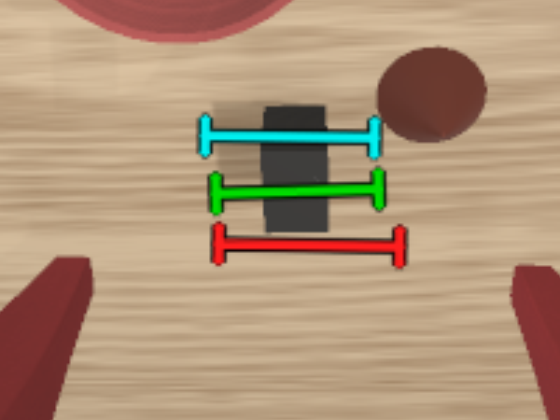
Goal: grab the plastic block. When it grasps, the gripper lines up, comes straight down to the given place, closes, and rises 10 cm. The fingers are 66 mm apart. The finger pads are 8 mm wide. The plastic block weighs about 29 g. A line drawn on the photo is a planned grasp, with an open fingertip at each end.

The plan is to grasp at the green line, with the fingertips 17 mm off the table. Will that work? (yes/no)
yes
